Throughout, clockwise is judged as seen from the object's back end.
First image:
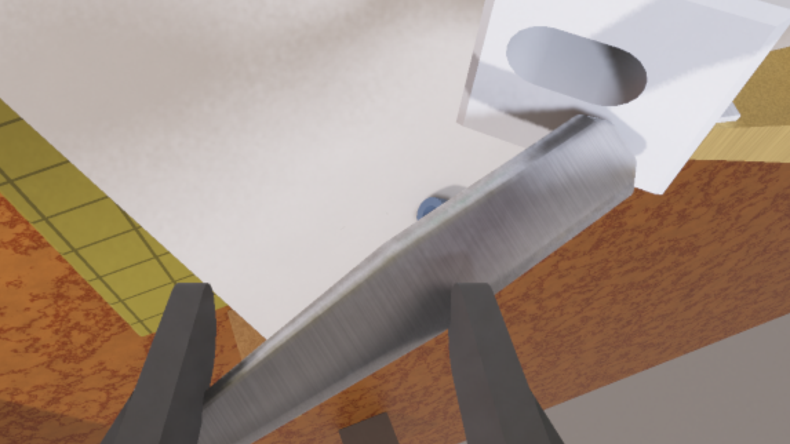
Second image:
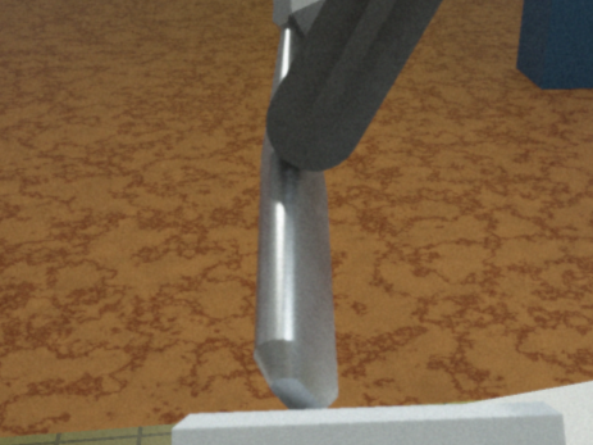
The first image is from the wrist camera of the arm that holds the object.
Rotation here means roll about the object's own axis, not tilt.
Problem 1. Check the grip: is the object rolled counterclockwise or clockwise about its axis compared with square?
Clockwise
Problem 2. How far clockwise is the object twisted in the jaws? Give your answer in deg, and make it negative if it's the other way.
24
